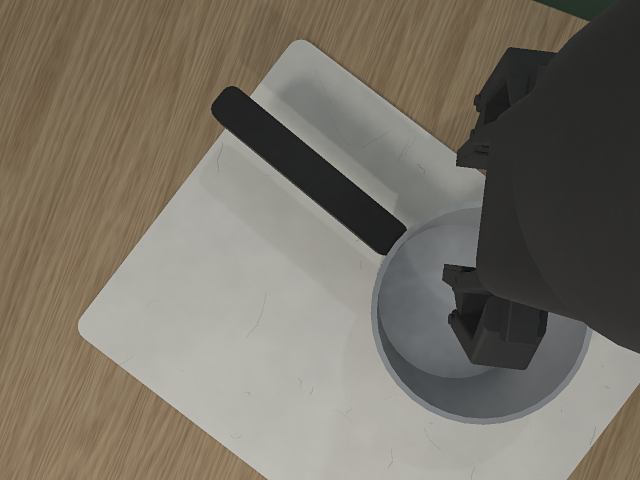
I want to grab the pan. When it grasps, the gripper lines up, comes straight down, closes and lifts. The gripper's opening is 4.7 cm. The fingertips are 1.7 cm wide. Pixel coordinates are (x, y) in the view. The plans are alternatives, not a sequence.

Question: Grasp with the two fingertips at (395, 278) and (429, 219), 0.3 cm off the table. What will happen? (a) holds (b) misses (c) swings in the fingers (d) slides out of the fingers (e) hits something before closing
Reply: e

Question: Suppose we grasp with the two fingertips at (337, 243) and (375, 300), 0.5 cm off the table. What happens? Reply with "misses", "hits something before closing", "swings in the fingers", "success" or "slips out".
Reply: hits something before closing
